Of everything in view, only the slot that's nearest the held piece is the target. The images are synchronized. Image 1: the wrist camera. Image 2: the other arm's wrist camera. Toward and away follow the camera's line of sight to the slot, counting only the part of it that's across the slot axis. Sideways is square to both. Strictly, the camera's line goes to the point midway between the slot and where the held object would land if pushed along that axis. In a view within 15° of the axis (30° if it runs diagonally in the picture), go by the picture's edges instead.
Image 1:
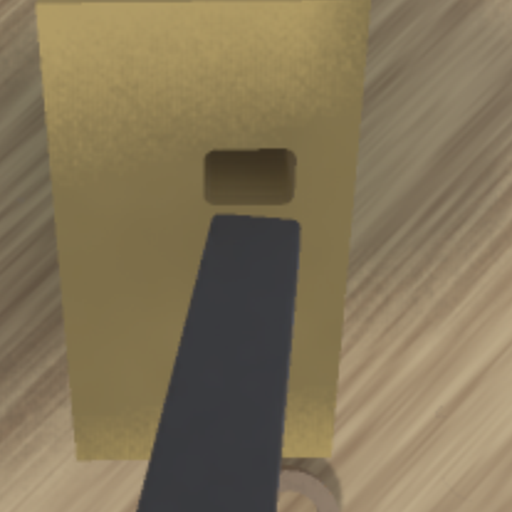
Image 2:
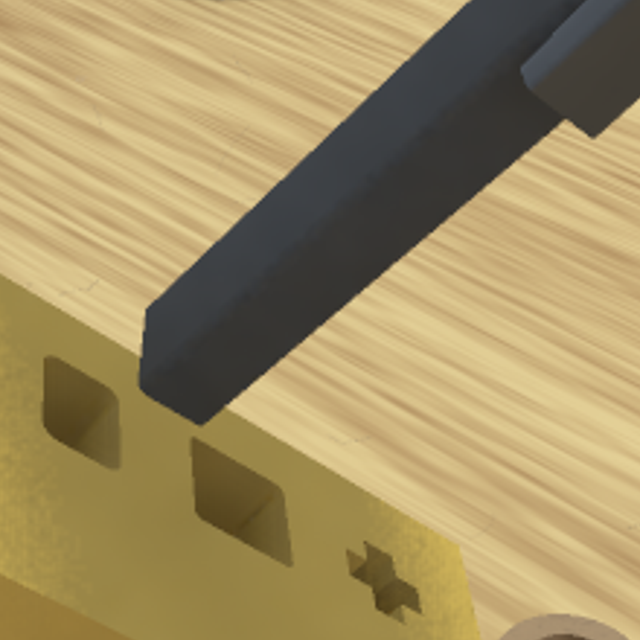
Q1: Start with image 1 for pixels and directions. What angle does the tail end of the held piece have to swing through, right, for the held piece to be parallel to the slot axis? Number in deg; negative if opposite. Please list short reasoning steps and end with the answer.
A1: Tip at (255, 241)
50 mm back along its center line: (216, 470)
If it were straight, that would be at (286, 475)
The difference has a component of 69.0 px left
At about 7.99 px/mm, that's 69.0 / 7.99 = 8.6 mm
Its tail end leans asin(8.6 / 50) = 10° that way, so its tip points right
=> 10
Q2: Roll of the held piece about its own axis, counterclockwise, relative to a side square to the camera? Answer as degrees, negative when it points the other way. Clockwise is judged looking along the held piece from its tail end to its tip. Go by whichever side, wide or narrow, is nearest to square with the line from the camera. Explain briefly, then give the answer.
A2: Across its tip, its midline runs from (211, 237) to (300, 245)
Square to the camera, that would run from (211, 233) to (299, 249)
So it's rolled about 7° counterclockwise
=> 7
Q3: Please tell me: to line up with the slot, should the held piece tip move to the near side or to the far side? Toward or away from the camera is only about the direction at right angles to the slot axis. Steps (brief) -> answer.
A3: Image 1: tip at (255, 241), slot at (249, 177)
Image 2: tip at (175, 365), slot at (82, 412)
Let g be the gap along the axis, d the offset away from image 1's camera, and s the offset to the right in image 1
s ≈ -0.5 mm
In image 1 it looks 11.2 mm out along the axis: 0.52 g + 0.85 d = 11.2
In image 2 it looks 12.2 mm out along the axis: 0.86 g + 0.27 d + 0.43 s = 12.2
Solving: g = 12.7 mm, d = 5.4 mm
=> near side
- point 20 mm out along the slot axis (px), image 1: (258, 240)
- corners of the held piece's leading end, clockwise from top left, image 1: (211, 212), (301, 219), (298, 270), (211, 262)
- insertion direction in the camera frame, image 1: [-0.01, -0.44, 0.90]
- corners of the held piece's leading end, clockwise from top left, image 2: (145, 302), (211, 342), (205, 430), (136, 391)
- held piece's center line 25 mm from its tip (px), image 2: (304, 250)
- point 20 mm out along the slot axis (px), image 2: (176, 307)
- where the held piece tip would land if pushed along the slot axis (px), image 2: (115, 430)
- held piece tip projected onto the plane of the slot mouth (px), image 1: (250, 202)
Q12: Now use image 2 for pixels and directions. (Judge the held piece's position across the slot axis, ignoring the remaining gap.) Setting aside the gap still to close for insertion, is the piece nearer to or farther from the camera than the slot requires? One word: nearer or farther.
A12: farther
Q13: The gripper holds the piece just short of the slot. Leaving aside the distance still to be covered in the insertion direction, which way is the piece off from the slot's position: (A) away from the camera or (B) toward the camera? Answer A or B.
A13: A
